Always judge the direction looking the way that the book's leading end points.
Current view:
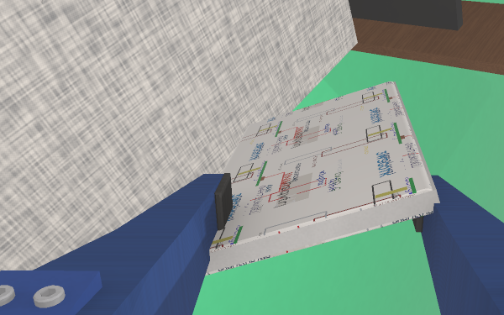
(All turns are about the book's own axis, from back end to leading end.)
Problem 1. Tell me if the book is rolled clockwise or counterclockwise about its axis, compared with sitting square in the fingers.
Counterclockwise
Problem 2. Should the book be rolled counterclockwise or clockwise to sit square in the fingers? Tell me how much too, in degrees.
18° clockwise
